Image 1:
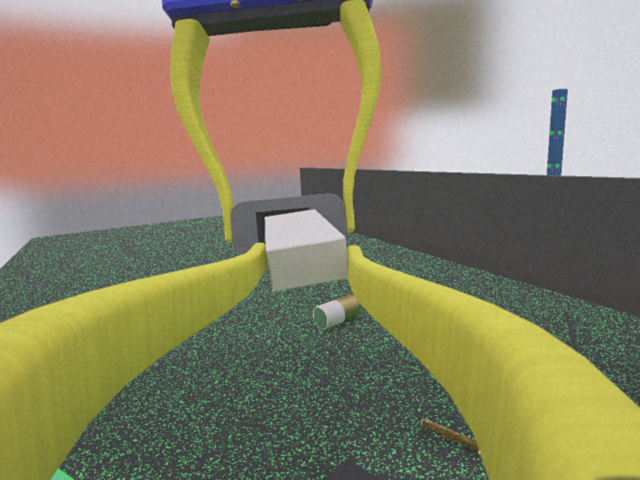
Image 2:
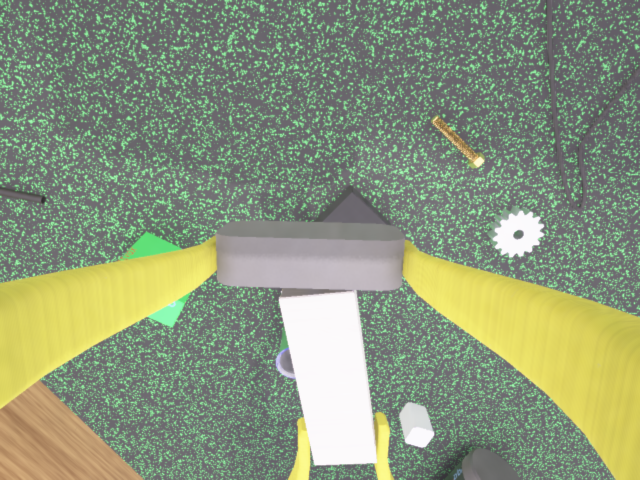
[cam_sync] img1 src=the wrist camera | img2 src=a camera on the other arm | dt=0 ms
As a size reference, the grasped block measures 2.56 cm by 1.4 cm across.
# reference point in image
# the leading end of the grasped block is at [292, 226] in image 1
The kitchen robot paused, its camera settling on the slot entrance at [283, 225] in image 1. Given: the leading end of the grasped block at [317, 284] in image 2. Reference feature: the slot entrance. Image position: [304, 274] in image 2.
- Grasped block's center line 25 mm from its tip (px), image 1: [295, 234]
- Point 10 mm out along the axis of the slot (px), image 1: [281, 225]
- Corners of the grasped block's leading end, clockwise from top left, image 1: [266, 217], [313, 210], [317, 235], [270, 242]
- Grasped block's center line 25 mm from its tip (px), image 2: [327, 342]
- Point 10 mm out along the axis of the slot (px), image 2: [303, 301]
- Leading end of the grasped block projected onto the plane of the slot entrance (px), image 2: [317, 274]
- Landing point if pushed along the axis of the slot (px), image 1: [292, 226]

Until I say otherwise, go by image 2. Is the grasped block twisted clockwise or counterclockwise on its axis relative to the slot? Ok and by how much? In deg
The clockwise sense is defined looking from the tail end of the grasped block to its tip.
3° counterclockwise

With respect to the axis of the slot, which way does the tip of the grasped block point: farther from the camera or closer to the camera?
Closer

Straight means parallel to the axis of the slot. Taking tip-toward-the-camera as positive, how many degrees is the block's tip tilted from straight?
10 degrees

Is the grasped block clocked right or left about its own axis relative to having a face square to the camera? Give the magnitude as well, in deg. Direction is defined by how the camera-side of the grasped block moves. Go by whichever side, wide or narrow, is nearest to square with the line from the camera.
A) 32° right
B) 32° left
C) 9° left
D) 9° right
C

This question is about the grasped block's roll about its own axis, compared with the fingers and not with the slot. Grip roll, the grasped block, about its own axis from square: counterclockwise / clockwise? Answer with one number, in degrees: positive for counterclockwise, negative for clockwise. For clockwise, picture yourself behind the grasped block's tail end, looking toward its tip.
9

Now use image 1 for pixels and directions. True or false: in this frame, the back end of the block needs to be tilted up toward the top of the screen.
True

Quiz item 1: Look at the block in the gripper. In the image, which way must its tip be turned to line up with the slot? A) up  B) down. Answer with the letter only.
B

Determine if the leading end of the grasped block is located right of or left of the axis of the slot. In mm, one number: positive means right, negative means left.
4.8

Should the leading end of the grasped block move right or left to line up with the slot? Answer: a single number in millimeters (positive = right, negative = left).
-4.8
